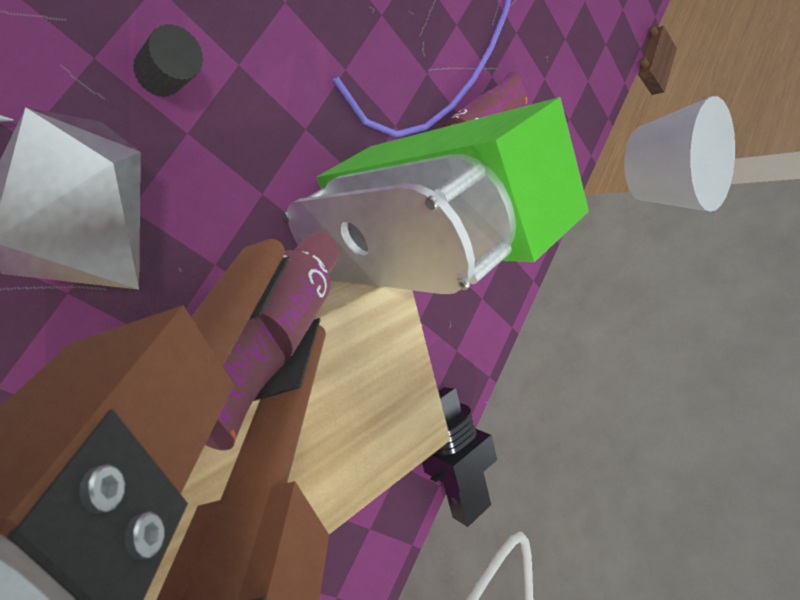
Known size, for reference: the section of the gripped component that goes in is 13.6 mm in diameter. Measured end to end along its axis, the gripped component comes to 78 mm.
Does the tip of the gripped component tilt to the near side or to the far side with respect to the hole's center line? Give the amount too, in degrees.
far side, 28 degrees
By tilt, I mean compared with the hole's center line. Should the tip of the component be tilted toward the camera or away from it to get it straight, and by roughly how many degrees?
Toward the camera, 28°
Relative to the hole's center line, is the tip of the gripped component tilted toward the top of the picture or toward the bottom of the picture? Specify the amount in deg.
up, 13 degrees
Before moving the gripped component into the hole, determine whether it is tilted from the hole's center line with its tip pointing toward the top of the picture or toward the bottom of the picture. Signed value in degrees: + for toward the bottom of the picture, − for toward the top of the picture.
-13
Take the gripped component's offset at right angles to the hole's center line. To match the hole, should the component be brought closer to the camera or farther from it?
Farther
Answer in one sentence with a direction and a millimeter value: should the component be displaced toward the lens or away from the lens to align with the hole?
It should be displaced 6.3 mm away from the lens.
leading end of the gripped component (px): (324, 244)
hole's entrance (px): (354, 239)
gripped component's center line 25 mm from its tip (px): (295, 284)
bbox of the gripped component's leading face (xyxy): [312, 232, 337, 255]
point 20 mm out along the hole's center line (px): (312, 267)
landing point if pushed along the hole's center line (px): (354, 224)
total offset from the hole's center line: 0.0077 m
